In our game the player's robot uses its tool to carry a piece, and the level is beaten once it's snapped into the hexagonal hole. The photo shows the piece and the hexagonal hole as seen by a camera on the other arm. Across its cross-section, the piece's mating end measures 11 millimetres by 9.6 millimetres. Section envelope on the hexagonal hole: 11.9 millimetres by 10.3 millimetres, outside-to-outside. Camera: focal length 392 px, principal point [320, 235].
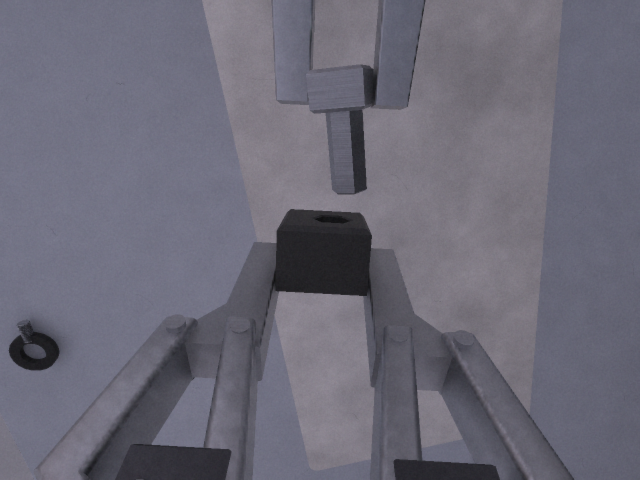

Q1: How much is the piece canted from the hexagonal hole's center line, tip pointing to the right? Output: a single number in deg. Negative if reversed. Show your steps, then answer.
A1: Tip at [349, 190]
30 mm back along its center line: [342, 87]
If it were straight, that would be at [356, 87]
The difference has a component of 14.3 px to the left
At about 3.49 px/mm, that's 14.3 / 3.49 = 4.1 mm
Its rear end leans asin(4.1 / 30) = 8° that way, so its tip points to the right
=> +8
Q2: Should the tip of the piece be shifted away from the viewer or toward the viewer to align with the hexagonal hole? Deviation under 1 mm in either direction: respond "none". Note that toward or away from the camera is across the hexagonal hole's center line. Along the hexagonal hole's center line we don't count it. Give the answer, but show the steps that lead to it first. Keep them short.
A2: Tip at [349, 190], hexagonal hole at [332, 218]
Gap along the axis ≈ 8.5 mm
Pushed straight in, it lands at [347, 217]
Its miss has a component of 2.4 px away from the viewer
Scale that way ≈ 0.64 px/mm
Offset = 2.4 / 0.64 = 3.8 mm
=> Toward
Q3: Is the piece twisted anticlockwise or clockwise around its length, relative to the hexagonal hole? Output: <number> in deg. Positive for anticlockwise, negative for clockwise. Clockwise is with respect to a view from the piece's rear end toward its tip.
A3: -16
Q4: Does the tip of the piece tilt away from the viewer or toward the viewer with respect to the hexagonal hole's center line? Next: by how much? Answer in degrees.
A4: 7° away
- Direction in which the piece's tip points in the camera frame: [0.09, 0.93, 0.35]
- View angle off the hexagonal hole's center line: 78°
